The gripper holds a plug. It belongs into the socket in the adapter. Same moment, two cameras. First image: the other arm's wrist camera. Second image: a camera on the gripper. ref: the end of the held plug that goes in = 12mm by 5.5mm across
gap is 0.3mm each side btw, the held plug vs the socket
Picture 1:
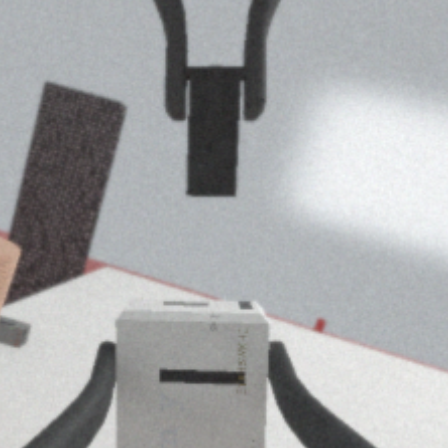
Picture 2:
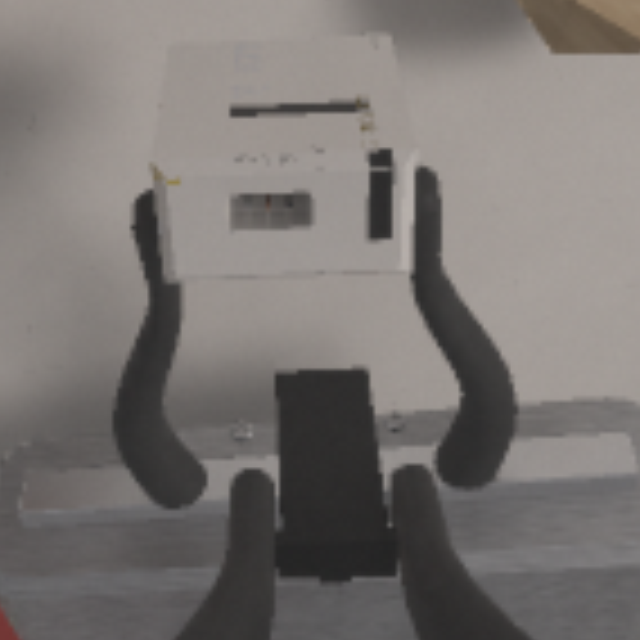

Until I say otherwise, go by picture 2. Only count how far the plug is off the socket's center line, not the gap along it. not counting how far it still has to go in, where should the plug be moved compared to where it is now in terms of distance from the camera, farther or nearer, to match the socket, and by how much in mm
nearer, 9.4 mm
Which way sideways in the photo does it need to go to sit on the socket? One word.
left
